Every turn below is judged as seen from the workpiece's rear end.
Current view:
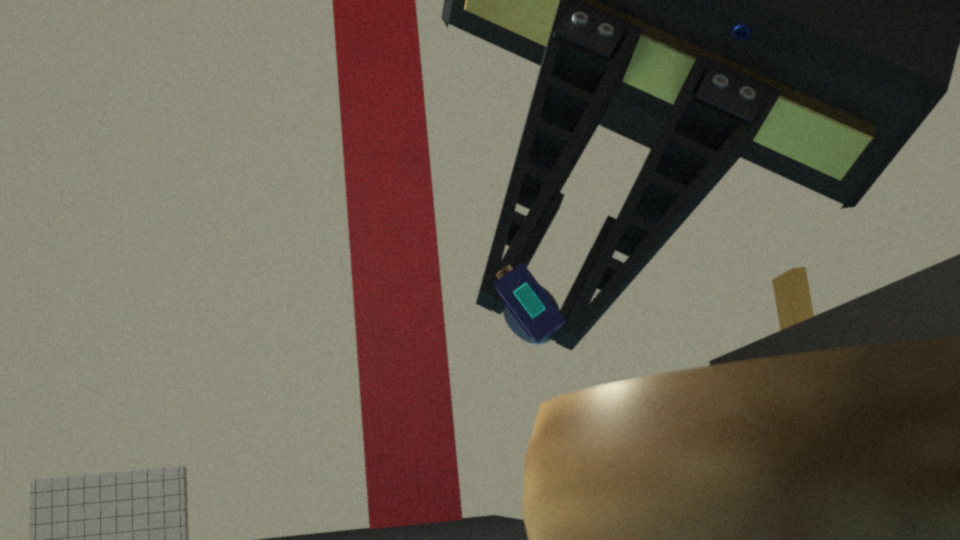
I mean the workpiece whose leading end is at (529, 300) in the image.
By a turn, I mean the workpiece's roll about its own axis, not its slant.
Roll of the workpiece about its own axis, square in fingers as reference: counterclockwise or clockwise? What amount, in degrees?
counterclockwise, 27.1°
